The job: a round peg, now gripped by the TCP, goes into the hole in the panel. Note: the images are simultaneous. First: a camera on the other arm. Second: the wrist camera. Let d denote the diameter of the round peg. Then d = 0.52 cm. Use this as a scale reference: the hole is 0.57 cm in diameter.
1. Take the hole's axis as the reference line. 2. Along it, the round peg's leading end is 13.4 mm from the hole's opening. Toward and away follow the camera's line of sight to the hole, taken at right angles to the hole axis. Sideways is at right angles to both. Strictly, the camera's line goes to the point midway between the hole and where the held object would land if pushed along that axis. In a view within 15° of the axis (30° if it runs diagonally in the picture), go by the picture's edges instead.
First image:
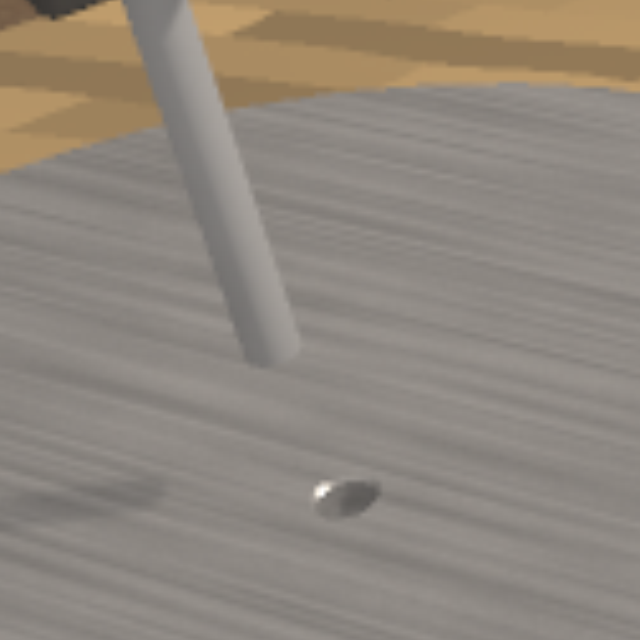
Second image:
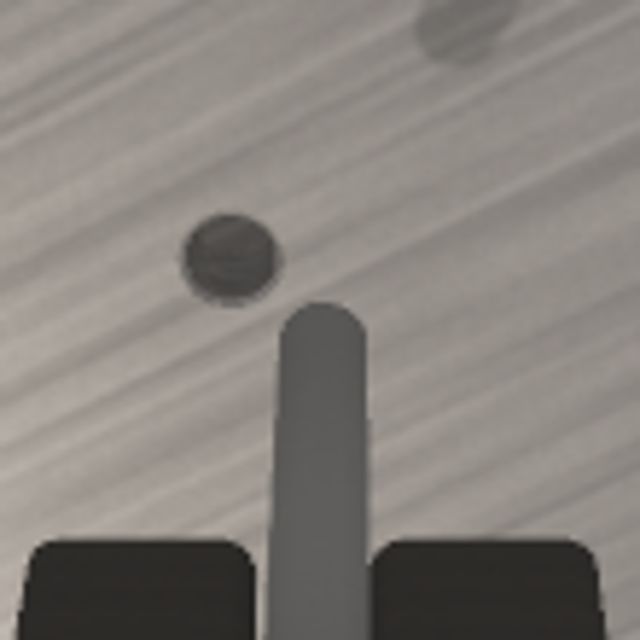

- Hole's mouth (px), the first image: (345, 496)
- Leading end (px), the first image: (273, 350)
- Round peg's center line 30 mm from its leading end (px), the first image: (173, 55)
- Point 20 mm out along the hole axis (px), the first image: (284, 313)
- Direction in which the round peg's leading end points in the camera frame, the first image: [0.14, 0.78, 0.61]
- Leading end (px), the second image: (323, 342)
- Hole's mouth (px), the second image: (231, 260)
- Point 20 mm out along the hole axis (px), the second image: (218, 406)
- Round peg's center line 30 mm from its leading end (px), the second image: (317, 605)
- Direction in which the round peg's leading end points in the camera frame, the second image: [0.00, -0.44, 0.90]
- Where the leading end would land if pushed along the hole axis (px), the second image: (325, 248)
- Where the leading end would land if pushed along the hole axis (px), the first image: (314, 471)
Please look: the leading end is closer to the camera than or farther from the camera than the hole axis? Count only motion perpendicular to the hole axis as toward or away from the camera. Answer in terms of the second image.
Closer
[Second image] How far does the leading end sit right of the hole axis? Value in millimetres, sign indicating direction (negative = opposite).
5.8
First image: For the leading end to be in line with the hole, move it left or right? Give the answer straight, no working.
Right
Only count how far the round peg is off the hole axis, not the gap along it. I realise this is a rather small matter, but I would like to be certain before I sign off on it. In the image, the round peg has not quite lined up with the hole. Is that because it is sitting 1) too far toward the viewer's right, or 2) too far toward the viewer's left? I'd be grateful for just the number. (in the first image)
2
